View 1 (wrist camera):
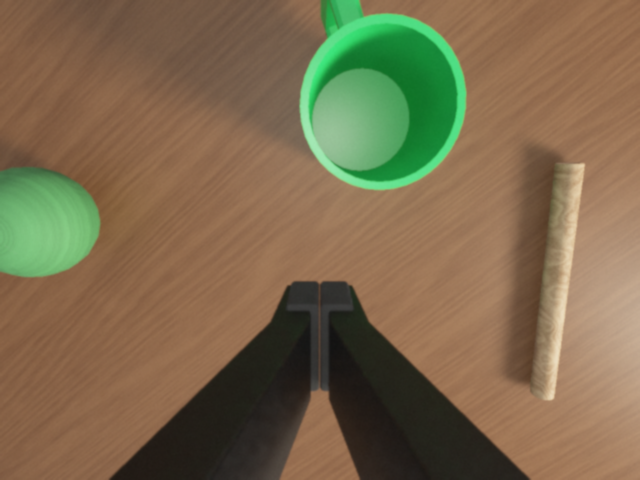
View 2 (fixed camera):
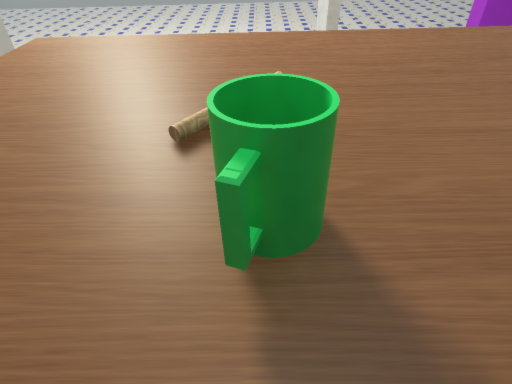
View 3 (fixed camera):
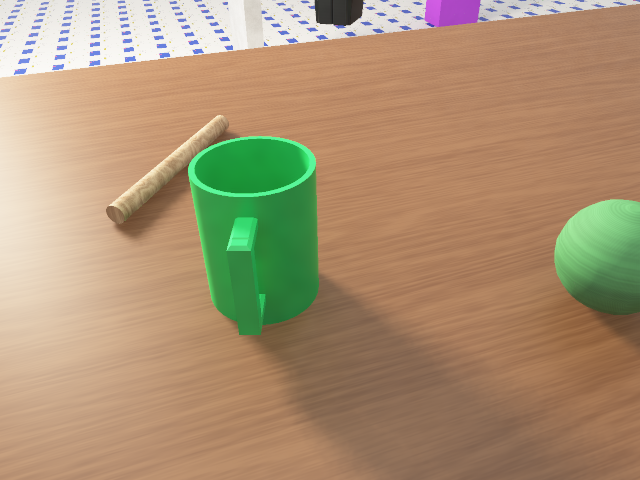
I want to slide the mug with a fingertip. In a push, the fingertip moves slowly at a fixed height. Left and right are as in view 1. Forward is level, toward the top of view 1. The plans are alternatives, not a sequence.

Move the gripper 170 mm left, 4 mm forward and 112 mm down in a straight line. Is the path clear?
No

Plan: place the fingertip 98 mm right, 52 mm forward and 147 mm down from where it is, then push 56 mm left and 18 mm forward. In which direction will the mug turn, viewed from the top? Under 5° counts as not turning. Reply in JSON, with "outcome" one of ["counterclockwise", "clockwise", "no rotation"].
{"outcome": "no rotation"}

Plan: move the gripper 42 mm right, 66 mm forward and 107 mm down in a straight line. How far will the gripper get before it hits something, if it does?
About 81 mm
